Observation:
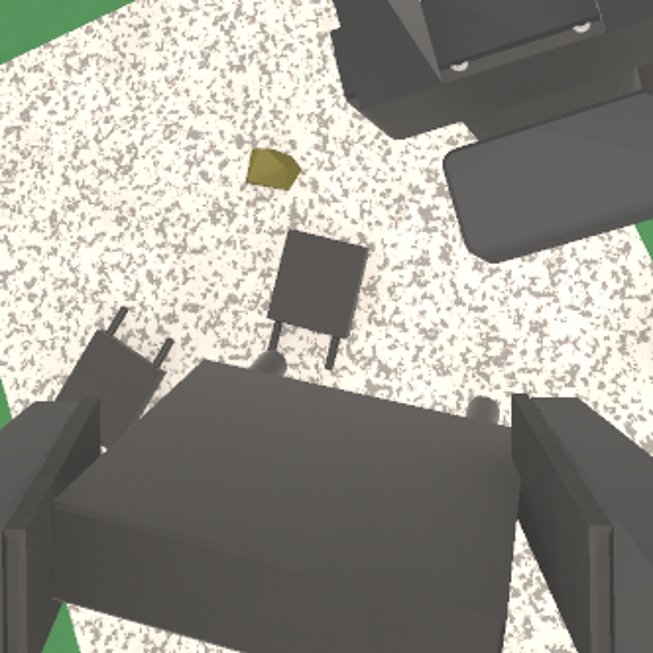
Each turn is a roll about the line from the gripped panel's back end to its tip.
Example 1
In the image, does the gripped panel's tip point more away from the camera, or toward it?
Away

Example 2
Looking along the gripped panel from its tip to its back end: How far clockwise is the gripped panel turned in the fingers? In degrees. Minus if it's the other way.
-9

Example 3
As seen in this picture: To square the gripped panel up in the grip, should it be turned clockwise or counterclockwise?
Counterclockwise
